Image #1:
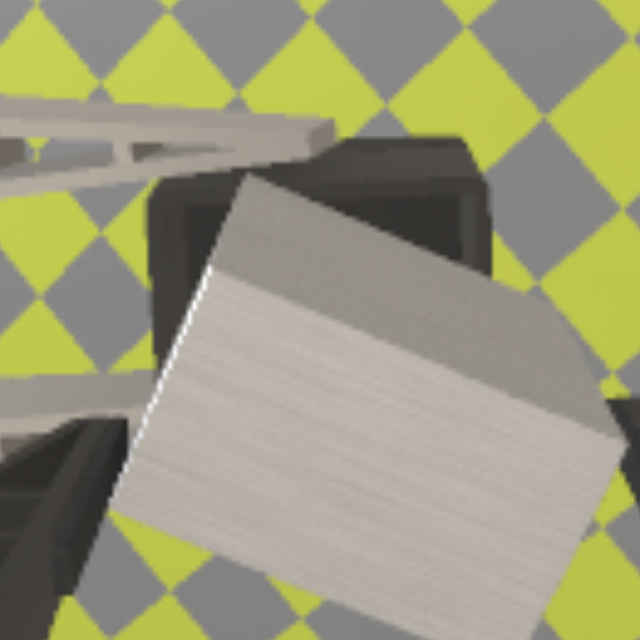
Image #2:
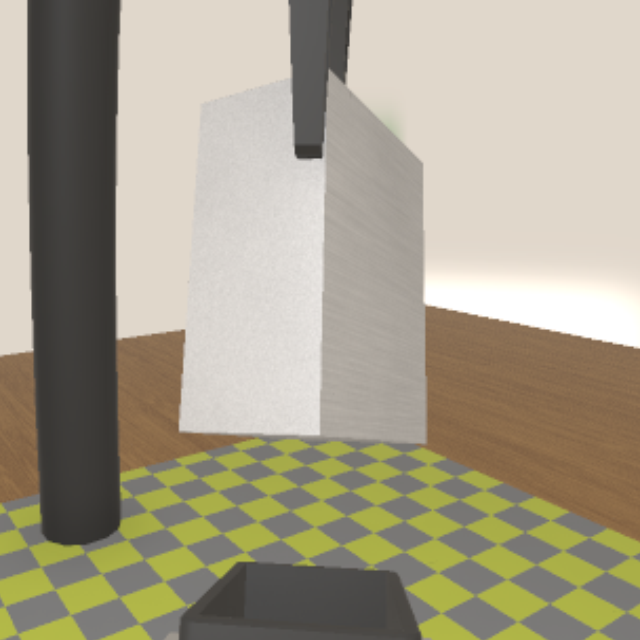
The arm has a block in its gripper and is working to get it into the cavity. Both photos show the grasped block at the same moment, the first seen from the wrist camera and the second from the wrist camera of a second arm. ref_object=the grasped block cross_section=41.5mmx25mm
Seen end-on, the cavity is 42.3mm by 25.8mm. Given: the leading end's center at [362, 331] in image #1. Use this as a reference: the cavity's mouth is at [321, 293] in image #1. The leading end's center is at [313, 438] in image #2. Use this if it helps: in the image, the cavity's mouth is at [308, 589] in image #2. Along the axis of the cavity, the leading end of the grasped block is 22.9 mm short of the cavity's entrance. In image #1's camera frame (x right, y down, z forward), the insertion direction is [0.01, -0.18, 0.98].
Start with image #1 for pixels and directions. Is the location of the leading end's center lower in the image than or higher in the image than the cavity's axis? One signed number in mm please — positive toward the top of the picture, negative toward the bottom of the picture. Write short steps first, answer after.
Leading end at [362, 331], cavity at [321, 293]
Gap along the axis ≈ 22.9 mm
Pushed straight in, it lands at [360, 291]
Its miss has a component of 2.5 px toward the top of the picture
Scale that way ≈ 7.17 px/mm
Offset = 2.5 / 7.17 = 0.3 mm
Answer: 0.3

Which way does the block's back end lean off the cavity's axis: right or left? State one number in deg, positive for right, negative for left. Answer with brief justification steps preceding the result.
Leading end at [362, 331]
50 mm back along its center line: [366, 458]
If it were straight, that would be at [366, 458]
The difference has a component of 0.0 px right
At about 10.56 px/mm, that's 0.0 / 10.56 = 0.0 mm
Its back end leans asin(0.0 / 50) = 0° that way
Answer: 0

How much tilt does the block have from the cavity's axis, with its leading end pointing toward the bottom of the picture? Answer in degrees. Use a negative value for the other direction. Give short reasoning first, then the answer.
Leading end at [362, 331]
50 mm back along its center line: [366, 458]
If it were straight, that would be at [366, 458]
The difference has a component of 0.0 px toward the bottom of the picture
At about 10.01 px/mm, that's 0.0 / 10.01 = 0.0 mm
Its back end leans asin(0.0 / 50) = 0° that way
Answer: 0

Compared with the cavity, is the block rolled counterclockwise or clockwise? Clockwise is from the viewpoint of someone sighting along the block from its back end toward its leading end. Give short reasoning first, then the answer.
Across its leading end, its midline runs from [206, 265] to [514, 396]
Matched to the cavity, that would run from [194, 337] to [530, 324]
So it's rolled about 26° clockwise
Answer: clockwise

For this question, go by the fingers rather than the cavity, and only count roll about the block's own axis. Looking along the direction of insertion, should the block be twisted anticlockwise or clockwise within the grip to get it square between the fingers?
anticlockwise

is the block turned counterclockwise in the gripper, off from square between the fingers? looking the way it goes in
no
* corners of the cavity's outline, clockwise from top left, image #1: [160, 206], [473, 193], [478, 378], [172, 389]
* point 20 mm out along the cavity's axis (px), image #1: [318, 328]
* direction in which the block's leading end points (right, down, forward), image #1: [0.01, -0.18, 0.98]
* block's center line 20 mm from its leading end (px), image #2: [316, 322]
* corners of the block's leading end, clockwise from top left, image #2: [178, 431], [319, 436], [426, 444], [309, 440]
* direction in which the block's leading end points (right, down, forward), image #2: [-0.04, 0.97, -0.24]
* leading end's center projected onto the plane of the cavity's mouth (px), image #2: [309, 583]

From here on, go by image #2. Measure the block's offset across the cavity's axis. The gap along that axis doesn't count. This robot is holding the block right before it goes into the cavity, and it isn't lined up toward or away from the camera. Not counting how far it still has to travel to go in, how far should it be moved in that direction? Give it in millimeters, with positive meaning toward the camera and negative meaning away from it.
+5.4 mm
